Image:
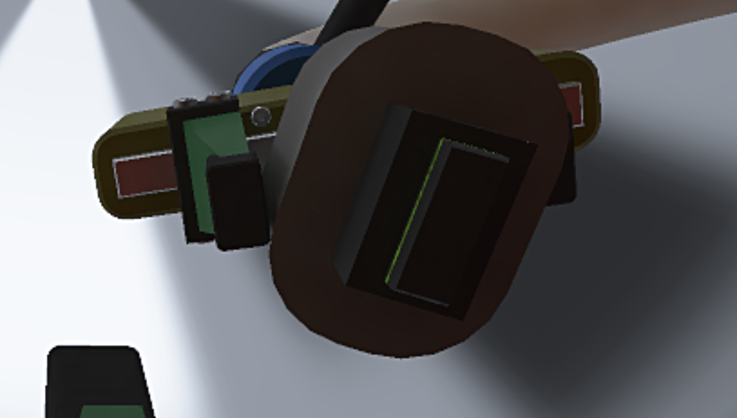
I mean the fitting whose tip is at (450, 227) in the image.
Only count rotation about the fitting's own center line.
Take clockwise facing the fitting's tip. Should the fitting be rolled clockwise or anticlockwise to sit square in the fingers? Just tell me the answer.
Anticlockwise
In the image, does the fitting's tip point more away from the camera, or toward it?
Toward
